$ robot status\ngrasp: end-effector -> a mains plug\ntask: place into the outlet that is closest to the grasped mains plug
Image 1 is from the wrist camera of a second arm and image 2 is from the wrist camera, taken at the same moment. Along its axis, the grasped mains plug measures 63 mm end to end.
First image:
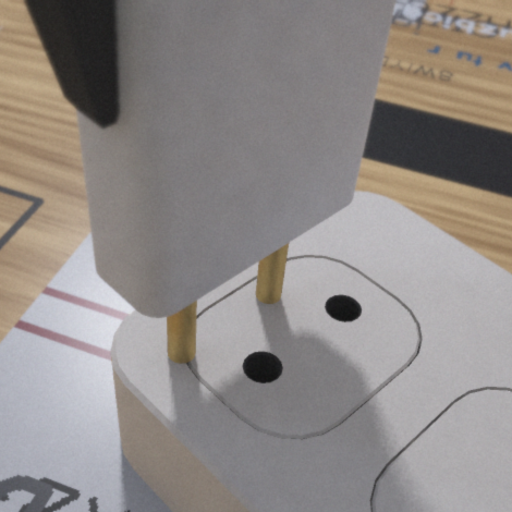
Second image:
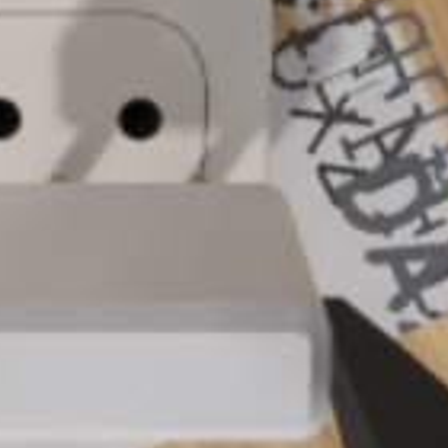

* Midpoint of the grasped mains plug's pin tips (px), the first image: (226, 324)
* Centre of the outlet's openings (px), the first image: (304, 336)
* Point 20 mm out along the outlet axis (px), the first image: (322, 244)
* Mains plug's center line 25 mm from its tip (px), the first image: (234, 203)
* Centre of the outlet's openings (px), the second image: (69, 119)
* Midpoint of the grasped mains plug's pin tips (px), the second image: (127, 190)
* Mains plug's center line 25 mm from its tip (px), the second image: (127, 251)
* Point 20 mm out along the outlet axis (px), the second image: (63, 159)
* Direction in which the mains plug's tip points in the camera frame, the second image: [0.00, -0.17, 0.98]
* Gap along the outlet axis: 0.1 mm
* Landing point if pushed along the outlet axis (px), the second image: (127, 190)
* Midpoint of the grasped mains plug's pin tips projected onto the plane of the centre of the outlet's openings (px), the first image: (226, 324)
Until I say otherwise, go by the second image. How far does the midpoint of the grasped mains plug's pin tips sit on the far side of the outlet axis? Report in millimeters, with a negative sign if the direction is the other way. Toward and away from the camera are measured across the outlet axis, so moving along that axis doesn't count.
9.4
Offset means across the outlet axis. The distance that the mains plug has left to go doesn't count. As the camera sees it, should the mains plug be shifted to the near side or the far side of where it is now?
the near side
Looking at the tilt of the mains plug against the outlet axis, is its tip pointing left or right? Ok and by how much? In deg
0 degrees
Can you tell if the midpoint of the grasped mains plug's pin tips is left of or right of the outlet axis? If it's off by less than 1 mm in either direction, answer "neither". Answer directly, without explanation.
Right
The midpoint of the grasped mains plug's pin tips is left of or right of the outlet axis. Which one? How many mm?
8.5 mm right
